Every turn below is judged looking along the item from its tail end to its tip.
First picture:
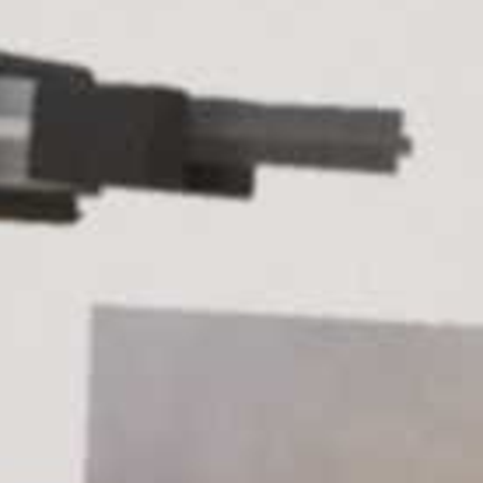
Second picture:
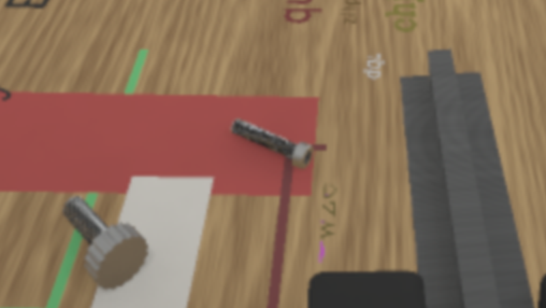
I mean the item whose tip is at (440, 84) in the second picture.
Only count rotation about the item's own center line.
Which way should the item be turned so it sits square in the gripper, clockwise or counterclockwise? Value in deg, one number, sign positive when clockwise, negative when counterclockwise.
+4

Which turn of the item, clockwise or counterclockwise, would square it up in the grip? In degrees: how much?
clockwise, 4°
